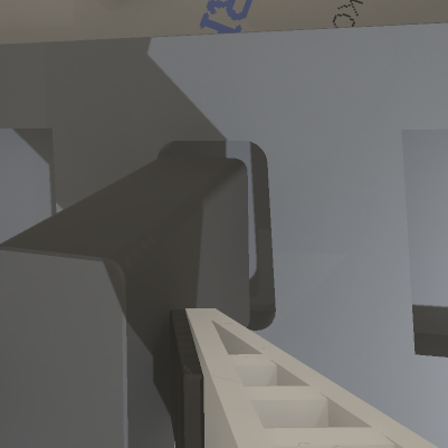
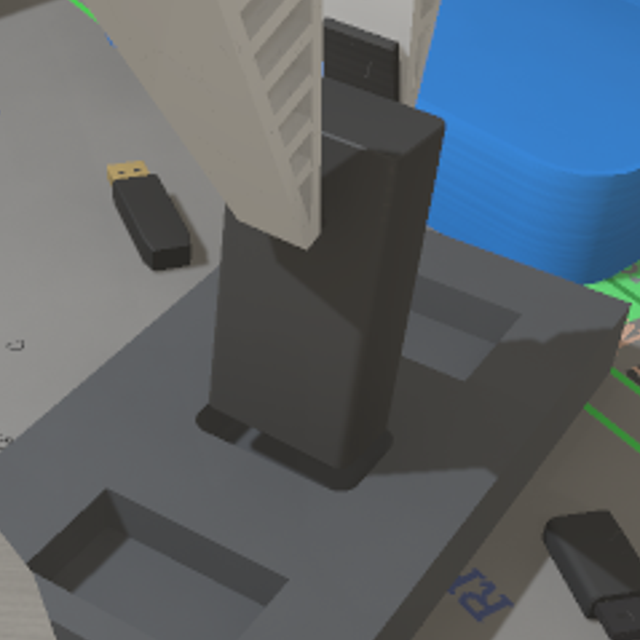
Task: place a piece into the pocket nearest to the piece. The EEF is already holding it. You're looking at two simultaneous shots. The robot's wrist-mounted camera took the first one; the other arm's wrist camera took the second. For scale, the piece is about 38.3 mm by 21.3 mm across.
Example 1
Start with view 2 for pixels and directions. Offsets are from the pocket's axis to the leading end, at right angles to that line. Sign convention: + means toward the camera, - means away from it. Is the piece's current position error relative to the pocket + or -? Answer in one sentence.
The error is -.
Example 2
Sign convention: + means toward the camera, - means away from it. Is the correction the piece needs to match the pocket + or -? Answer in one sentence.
The correction is +.
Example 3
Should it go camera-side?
Yes.
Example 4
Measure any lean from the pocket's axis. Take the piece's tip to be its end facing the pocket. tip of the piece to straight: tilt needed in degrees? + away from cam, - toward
+2°
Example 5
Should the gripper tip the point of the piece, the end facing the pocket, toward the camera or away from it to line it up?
Away from it
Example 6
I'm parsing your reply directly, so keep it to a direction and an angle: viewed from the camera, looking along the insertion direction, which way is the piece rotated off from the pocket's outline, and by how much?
clockwise 2°
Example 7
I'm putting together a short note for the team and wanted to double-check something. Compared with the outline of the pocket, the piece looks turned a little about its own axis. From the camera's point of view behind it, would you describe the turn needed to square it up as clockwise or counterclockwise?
Counterclockwise
